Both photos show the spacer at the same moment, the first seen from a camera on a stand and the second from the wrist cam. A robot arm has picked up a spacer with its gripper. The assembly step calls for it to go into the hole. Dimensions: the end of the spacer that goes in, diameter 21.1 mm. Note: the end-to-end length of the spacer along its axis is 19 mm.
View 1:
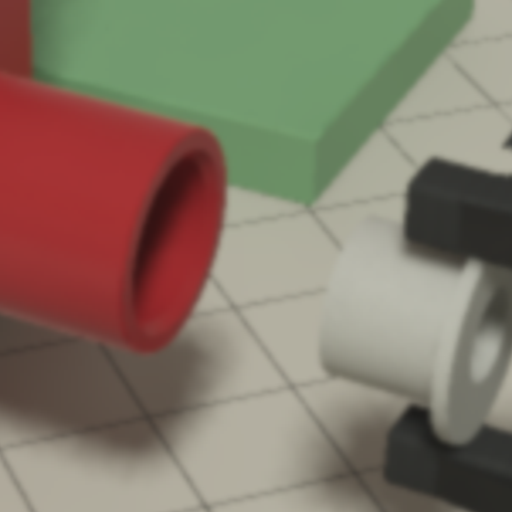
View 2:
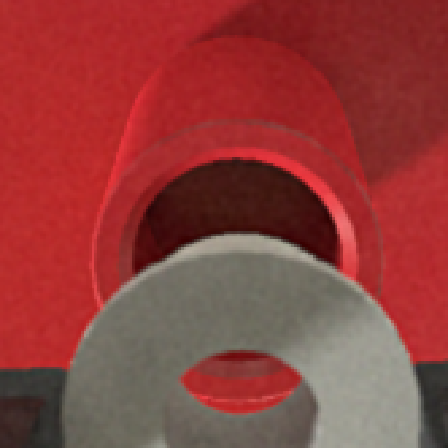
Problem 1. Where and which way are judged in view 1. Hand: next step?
It's lined up and straight, so push it straight in.
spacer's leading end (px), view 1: [352, 295]
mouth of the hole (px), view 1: [176, 242]
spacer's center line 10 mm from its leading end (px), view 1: [425, 316]
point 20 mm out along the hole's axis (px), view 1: [317, 282]
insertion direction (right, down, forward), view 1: [-0.92, -0.26, 0.30]
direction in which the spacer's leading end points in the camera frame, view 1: [-0.92, -0.27, 0.29]
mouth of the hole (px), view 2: [237, 266]
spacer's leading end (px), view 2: [240, 348]
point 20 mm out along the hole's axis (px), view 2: [237, 326]
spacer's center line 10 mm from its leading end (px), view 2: [241, 386]
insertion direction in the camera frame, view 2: [-0.03, -0.33, 0.94]
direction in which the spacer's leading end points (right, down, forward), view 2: [-0.03, -0.33, 0.94]
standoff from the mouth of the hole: 25.2 mm
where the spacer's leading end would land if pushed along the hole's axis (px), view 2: [240, 268]
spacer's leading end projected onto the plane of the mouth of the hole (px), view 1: [175, 245]
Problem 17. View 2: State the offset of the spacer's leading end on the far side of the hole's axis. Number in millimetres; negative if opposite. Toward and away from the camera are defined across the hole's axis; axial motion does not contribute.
0.3
